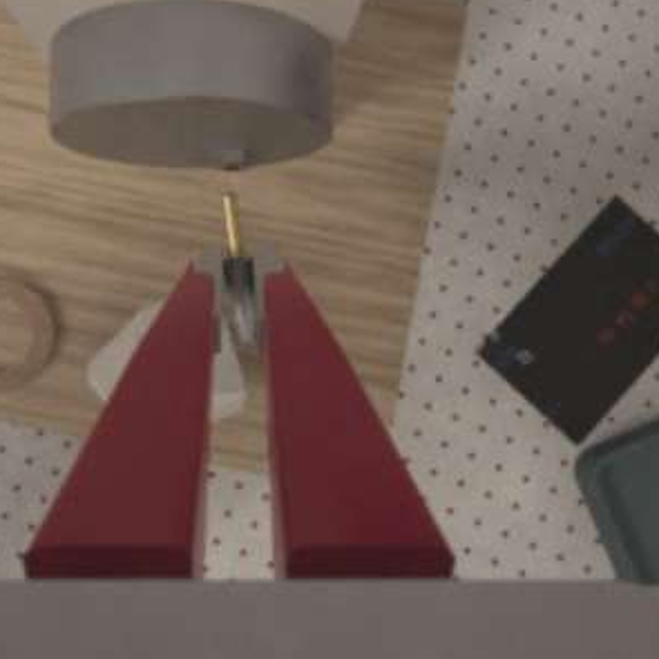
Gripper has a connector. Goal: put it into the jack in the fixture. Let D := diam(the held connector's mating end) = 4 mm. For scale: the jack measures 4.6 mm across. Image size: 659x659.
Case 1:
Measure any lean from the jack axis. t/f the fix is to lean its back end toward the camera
true
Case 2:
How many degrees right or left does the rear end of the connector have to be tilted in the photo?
8° left.
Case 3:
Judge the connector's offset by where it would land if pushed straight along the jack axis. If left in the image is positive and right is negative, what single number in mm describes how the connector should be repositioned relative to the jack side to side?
-1.2 mm
